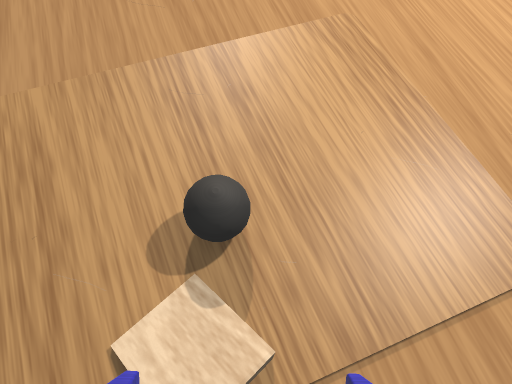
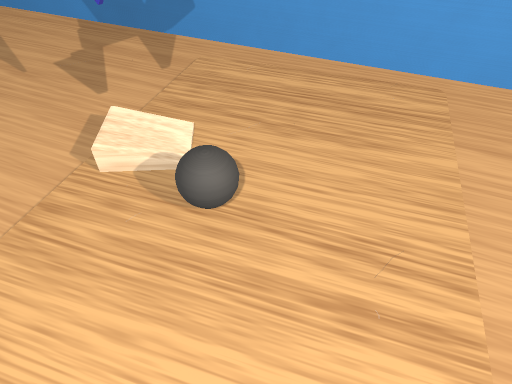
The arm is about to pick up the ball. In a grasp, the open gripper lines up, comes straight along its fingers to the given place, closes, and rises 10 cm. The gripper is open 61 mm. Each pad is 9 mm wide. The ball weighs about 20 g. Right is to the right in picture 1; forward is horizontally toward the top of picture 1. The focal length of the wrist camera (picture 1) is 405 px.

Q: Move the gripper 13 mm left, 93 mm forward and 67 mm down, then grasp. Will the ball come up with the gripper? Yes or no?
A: No

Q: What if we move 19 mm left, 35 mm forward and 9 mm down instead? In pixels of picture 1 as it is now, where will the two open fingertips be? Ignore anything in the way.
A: (106, 277) and (276, 280)

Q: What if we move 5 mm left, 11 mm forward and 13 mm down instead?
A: (136, 350) and (317, 353)

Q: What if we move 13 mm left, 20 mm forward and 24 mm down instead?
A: (125, 329) and (289, 332)

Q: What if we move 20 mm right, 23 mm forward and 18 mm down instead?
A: (215, 318) and (382, 321)
